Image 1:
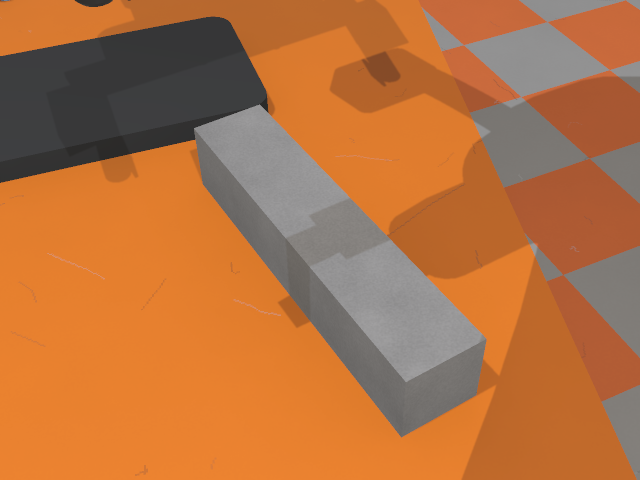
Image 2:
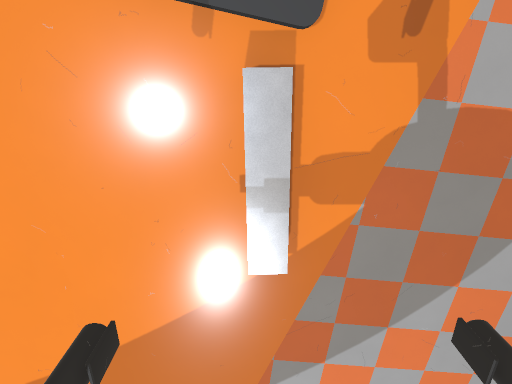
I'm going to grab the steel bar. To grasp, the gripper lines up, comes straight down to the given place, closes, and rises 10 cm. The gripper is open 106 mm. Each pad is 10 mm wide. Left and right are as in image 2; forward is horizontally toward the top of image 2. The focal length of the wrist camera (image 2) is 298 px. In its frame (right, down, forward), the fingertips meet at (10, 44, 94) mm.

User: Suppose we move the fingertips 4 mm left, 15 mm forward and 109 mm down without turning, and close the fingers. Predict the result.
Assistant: It's held firmly, and lifts cleanly.

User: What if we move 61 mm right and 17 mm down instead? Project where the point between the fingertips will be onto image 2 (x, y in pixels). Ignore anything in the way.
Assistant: (446, 294)

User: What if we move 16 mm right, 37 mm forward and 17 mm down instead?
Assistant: (334, 203)

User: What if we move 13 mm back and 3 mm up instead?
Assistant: (286, 371)

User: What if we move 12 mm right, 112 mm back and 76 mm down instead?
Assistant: (286, 371)

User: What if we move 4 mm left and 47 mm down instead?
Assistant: (268, 251)

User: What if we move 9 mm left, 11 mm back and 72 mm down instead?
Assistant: (256, 244)

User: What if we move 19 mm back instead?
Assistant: (284, 374)

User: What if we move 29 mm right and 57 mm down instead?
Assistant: (332, 240)
